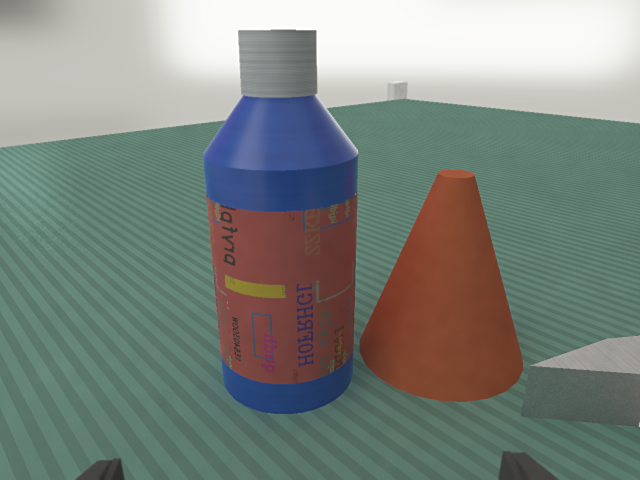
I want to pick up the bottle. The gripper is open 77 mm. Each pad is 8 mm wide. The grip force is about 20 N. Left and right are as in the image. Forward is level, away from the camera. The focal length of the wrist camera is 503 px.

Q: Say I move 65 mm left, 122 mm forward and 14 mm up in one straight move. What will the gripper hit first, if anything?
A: The bottle

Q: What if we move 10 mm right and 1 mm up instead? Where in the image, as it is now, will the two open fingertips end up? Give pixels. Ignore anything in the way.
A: [170, 467] and [547, 459]

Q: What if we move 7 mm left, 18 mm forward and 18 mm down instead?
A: [132, 469] and [438, 463]
